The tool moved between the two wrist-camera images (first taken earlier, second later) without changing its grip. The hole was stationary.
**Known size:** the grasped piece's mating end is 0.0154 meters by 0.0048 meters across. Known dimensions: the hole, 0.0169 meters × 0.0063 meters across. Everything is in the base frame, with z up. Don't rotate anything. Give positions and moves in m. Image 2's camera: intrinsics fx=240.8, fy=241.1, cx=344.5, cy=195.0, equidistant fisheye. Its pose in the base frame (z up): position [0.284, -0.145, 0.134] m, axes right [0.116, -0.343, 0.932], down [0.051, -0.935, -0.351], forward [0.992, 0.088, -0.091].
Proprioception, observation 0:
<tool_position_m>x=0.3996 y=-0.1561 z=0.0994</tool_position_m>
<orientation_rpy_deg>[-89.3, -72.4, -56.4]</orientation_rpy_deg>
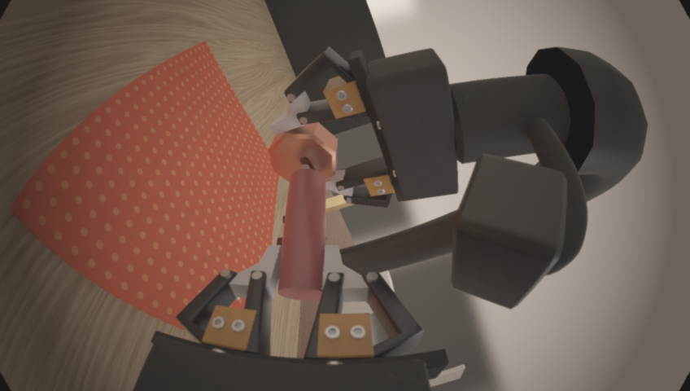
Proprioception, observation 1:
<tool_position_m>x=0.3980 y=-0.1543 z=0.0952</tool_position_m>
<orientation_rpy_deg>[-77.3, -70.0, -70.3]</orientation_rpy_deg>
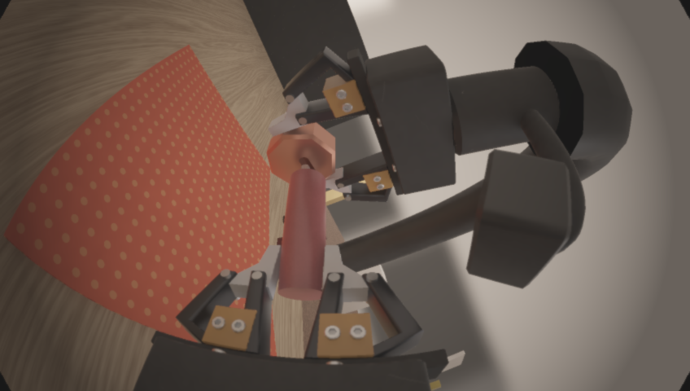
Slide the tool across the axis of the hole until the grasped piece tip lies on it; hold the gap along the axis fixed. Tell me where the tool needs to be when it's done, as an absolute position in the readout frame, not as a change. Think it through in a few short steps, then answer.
Now at x=0.3980 y=-0.1543 z=0.0952
Move by x=-0.0013 y=0.0010 z=0.0000
x: 0.3980 - 0.0013 = 0.3967
y: -0.1543 + 0.0010 = -0.1533
z: 0.0952 + 0.0000 = 0.0952
Answer: x=0.3967 y=-0.1533 z=0.0952
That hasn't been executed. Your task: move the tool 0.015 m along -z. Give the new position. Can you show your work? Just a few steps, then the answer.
Now at x=0.3980 y=-0.1543 z=0.0952
Move by x=0.0000 y=0.0000 z=-0.0150
x: 0.3980 + 0.0000 = 0.3980
y: -0.1543 + 0.0000 = -0.1543
z: 0.0952 - 0.0150 = 0.0802
Answer: x=0.3980 y=-0.1543 z=0.0802
